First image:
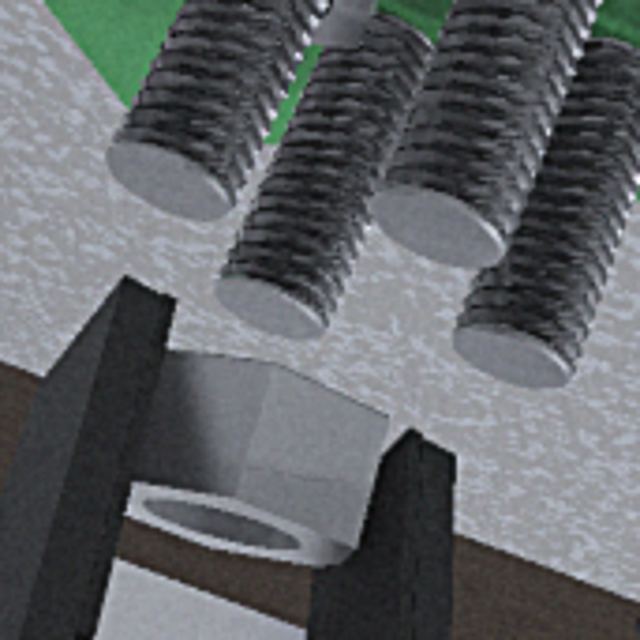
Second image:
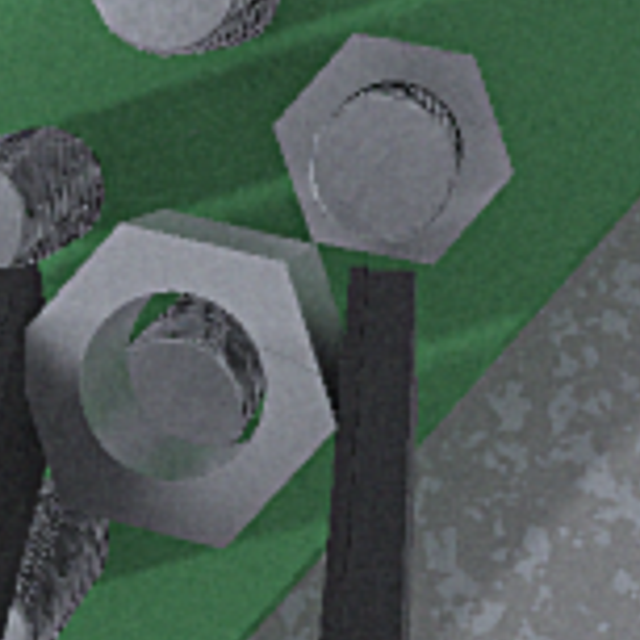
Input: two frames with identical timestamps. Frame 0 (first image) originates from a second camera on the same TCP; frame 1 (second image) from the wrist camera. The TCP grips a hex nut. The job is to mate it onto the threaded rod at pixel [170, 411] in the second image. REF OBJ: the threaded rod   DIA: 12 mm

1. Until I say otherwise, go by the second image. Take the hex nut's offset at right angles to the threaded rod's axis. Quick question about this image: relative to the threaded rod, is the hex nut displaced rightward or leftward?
It's displaced rightward.

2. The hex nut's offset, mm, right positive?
6 mm

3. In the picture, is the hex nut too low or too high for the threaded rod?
It's too high in the picture.

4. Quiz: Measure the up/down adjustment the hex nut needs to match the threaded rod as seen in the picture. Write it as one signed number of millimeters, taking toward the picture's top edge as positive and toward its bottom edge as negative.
-7 mm

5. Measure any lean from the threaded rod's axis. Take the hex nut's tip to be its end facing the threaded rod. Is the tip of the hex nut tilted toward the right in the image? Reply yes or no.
yes

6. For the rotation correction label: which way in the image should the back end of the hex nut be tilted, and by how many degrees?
Right, 7°
